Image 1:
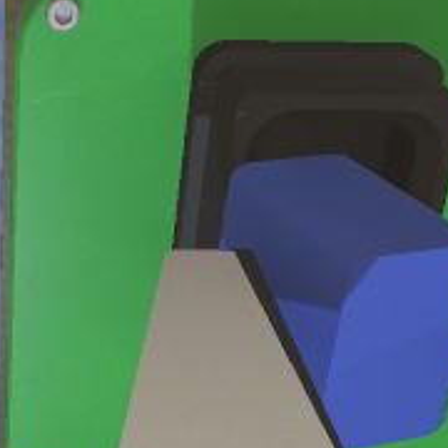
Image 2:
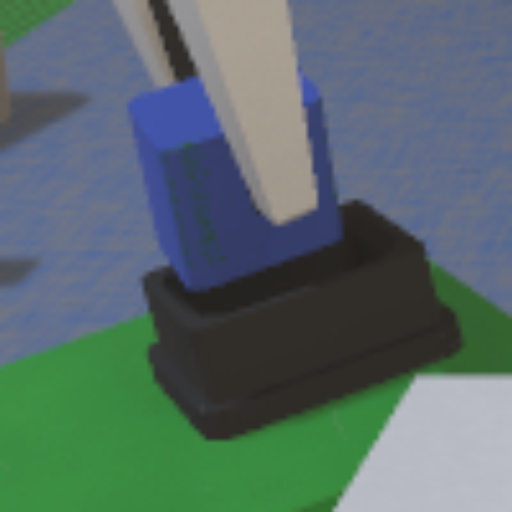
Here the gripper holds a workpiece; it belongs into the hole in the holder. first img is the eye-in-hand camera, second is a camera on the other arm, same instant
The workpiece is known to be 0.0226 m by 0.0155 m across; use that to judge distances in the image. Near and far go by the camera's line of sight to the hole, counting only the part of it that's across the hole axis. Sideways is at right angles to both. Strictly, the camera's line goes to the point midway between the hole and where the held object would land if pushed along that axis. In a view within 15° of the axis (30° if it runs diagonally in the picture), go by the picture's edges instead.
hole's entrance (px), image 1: (329, 227)
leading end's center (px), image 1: (278, 246)
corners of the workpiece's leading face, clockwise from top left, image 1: (231, 164), (353, 151), (319, 319), (206, 336)
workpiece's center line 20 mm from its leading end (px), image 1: (387, 341)
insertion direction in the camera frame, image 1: [-0.01, -0.43, 0.90]
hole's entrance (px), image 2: (279, 262)
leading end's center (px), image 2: (249, 237)
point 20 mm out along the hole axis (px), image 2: (242, 122)
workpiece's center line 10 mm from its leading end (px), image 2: (237, 176)
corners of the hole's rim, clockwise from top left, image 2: (170, 274), (343, 213), (392, 248), (210, 314)
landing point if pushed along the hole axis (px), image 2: (253, 252)
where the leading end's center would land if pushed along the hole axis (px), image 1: (272, 238)
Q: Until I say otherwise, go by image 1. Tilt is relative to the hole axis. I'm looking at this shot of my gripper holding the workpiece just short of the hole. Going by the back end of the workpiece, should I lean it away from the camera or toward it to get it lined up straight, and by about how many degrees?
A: Toward the camera, 9.6°
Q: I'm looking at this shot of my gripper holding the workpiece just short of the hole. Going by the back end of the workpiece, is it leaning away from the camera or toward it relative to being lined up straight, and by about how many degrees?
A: Away from the camera, 9.6°
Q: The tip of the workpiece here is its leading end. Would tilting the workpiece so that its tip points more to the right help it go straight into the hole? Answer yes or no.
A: yes
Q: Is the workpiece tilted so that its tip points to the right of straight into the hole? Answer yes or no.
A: no
